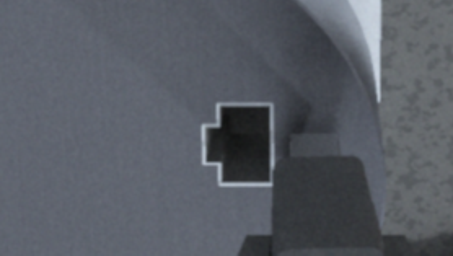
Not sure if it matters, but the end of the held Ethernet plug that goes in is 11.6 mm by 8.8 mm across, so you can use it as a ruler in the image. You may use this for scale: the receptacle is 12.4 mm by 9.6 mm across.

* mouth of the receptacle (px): (245, 144)
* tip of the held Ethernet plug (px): (314, 173)
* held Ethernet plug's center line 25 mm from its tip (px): (322, 251)
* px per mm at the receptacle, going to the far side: 6.3
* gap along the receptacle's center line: 3 mm
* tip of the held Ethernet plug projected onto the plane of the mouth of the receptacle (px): (314, 162)
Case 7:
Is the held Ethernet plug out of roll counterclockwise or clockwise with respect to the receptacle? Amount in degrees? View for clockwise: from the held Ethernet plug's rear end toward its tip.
0 degrees
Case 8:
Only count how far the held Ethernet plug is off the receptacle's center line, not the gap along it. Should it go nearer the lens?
Yes
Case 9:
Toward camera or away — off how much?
2 mm away from the camera.
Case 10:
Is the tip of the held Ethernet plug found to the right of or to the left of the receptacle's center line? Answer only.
right
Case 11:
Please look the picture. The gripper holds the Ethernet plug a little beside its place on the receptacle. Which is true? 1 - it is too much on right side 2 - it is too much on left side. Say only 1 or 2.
1
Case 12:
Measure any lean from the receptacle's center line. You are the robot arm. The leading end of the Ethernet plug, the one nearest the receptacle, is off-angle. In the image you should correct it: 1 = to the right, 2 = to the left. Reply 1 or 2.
1
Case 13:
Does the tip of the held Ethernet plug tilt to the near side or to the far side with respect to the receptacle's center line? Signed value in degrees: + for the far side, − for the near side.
+10
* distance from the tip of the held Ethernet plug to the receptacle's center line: 10 mm
